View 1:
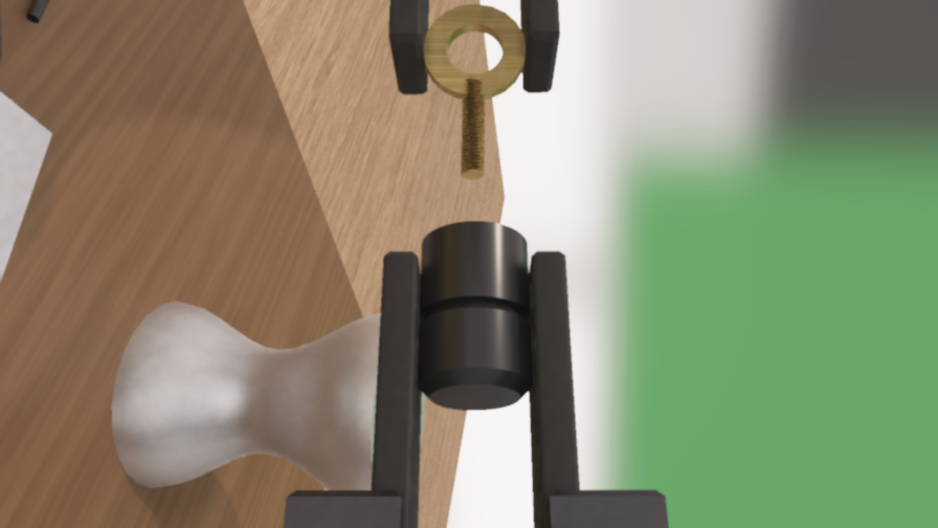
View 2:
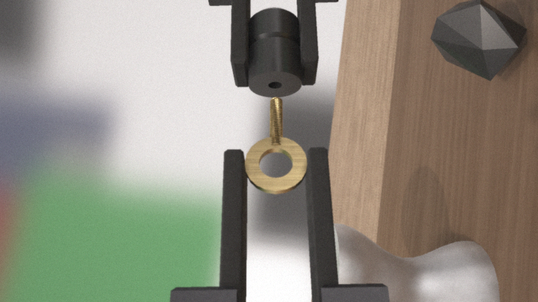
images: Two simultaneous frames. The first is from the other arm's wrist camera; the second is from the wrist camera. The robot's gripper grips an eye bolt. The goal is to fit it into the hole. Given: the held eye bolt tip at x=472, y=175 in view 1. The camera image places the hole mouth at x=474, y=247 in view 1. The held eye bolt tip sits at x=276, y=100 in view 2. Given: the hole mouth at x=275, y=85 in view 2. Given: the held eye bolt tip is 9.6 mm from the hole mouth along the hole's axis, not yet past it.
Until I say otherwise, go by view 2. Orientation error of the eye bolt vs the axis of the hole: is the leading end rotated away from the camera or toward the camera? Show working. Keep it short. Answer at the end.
If it were straight, the eye bolt would be seen about 63° from end-on
It's seen about 52° from end-on
Its rear end leans 63 - 52 = 11° toward the camera, so its leading end points away from the camera
Final answer: away
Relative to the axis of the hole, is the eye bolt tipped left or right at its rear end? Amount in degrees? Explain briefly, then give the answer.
Leading end at x=276, y=100
30 mm back along its center line: x=275, y=186
If it were straight, that would be at x=278, y=193
The difference has a component of 2.3 px left
At about 3.52 px/mm, that's 2.3 / 3.52 = 0.7 mm
Its rear end leans asin(0.7 / 30) = 1° that way, so its leading end points right
Final answer: left, 1 deg
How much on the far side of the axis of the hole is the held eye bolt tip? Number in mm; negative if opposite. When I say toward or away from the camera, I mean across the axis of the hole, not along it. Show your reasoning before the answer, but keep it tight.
View 2: leading end at x=276, y=100, hole at x=275, y=85
View 1: leading end at x=472, y=175, hole at x=474, y=247
Let g be the gap along the axis, d the offset away from view 2's camera, and s the offset to the right in view 2
s ≈ 0.3 mm
In view 2 it looks 4.8 mm out along the axis: 0.87 g + 0.48 d = 4.8
In view 1 it looks 11.9 mm out along the axis: 0.89 g - 0.46 d = 11.9
Solving: g = 9.6 mm, d = -7.3 mm
Final answer: -7.3
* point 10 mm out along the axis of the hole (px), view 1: x=474, y=196
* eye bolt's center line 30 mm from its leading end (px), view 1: x=475, y=17
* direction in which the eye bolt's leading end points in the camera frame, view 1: [-0.02, 0.96, -0.27]
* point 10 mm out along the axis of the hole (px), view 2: x=275, y=112
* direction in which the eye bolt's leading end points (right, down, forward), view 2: [0.01, -0.86, 0.52]
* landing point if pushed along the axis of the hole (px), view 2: x=275, y=74
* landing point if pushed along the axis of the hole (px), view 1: x=472, y=225
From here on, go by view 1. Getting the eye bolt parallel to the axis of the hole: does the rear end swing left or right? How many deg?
left, 1 deg
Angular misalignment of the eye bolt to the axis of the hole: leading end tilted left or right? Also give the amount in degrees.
left, 1 deg
